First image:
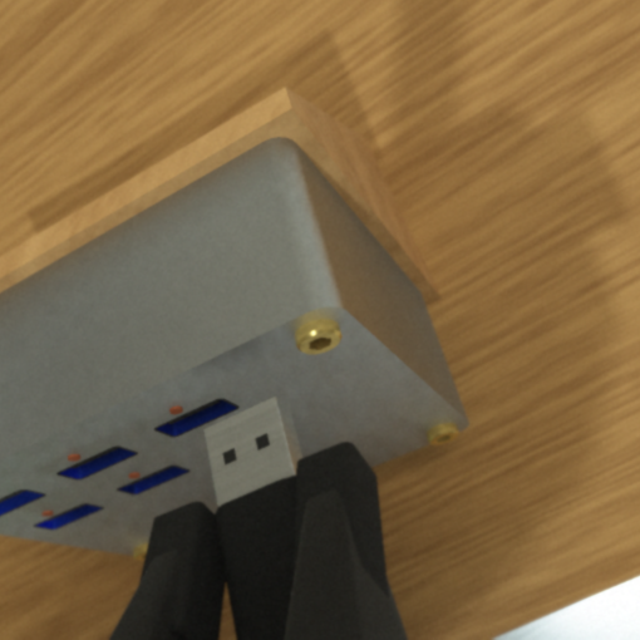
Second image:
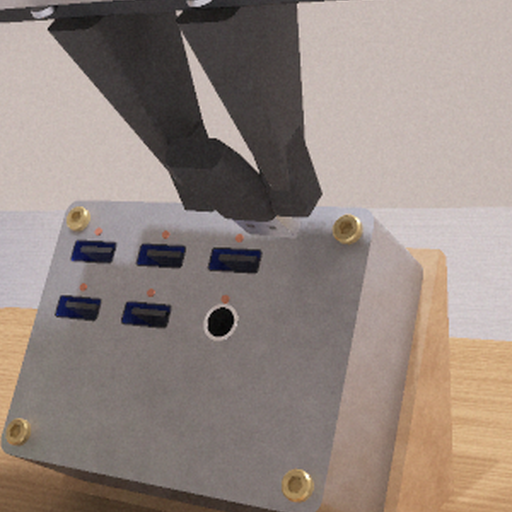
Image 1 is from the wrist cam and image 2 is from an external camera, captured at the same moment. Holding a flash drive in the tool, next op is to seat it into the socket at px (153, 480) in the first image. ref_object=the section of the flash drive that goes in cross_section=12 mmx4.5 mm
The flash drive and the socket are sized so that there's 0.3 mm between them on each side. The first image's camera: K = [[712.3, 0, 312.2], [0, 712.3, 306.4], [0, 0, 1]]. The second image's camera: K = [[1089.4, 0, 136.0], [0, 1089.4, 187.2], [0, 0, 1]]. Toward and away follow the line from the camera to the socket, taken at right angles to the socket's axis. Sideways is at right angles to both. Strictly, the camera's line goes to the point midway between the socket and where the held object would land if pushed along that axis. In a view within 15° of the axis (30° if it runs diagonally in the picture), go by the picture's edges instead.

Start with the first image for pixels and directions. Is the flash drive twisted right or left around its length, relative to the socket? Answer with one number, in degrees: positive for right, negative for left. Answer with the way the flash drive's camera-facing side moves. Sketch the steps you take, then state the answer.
Across its leading end, its midline runs from [211, 432] to [282, 399]
Matched to the socket, that would run from [211, 432] to [281, 399]
So it's rolled about 2° right
Answer: 2

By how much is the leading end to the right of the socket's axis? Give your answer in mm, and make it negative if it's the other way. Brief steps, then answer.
Leading end at [246, 416], socket at [153, 480]
Gap along the axis ≈ 6.3 mm
Pushed straight in, it lands at [238, 377]
Its miss has a component of 98.0 px right
Scale that way ≈ 6.16 px/mm
Offset = 98.0 / 6.16 = 15.9 mm
Answer: 15.9

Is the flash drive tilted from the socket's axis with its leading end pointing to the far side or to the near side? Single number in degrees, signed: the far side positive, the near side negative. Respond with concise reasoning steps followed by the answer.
If it were straight, the flash drive would be seen about 66° from end-on
It's seen about 65° from end-on
Its back end leans 66 - 65 = 1° to the near side, so its leading end points to the far side
Answer: 1

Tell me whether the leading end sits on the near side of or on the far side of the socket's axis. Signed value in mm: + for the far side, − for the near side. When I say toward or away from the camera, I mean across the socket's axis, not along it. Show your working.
The first image: leading end at [246, 416], socket at [153, 480]
The second image: leading end at [274, 227], socket at [146, 314]
Let g be the gap along the axis, d the offset away from the first image's camera, and s the offset to the right in the first image
s ≈ 15.9 mm
In the first image it looks -6.7 mm out along the axis: 0.94 g + 0.35 d - 0.02 s = -6.7
In the second image it looks -30.9 mm across the axis (down is positive): 0.98 d + 0.21 s = -30.9
Solving: g = 6.2 mm, d = -34.9 mm
Answer: -34.9

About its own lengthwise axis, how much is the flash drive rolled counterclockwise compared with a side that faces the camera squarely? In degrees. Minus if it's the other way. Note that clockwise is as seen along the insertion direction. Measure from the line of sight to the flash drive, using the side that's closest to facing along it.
26
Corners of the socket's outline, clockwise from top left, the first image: [117, 489], [172, 465], [189, 471], [135, 494]
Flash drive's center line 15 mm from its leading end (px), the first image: [268, 518]
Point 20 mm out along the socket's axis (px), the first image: [165, 592]
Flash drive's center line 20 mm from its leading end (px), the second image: [235, 190]
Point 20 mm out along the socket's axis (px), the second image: [98, 286]
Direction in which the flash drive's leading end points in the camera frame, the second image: [0.50, 0.40, 0.77]
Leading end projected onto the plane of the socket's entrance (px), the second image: [287, 237]

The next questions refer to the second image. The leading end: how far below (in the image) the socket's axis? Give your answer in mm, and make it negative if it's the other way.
-33.1

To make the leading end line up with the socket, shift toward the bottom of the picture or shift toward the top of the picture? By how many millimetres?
Down, 33.1 mm
